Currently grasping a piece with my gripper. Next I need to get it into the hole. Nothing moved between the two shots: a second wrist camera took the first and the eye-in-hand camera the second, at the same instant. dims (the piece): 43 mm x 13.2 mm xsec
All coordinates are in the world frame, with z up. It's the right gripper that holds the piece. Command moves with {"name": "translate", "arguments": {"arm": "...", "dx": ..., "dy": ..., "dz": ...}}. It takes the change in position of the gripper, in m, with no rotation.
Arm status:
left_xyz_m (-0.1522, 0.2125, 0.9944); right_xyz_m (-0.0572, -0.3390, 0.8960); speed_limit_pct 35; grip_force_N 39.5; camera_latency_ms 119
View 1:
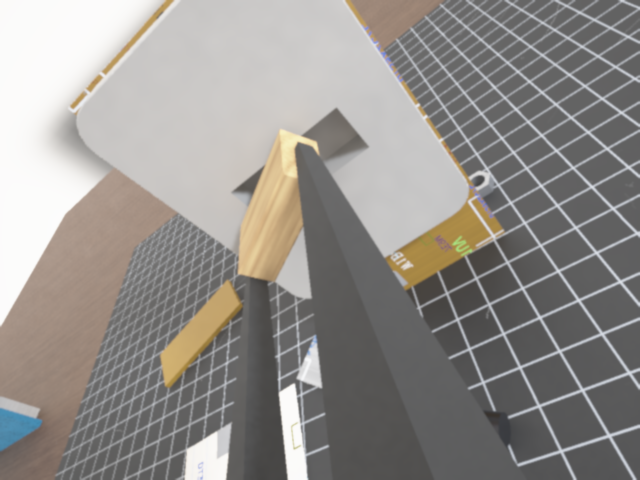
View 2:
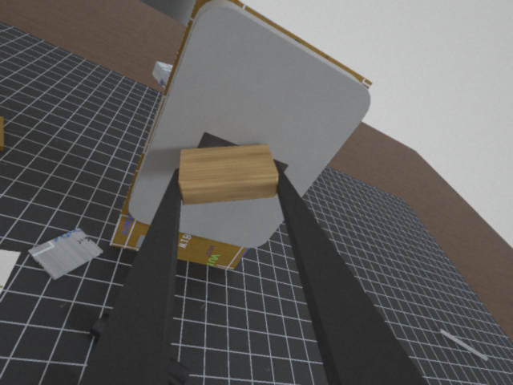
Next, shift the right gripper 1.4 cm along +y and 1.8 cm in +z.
{"name": "translate", "arguments": {"arm": "right", "dx": 0.0000, "dy": 0.0140, "dz": 0.0180}}
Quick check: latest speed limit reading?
35%
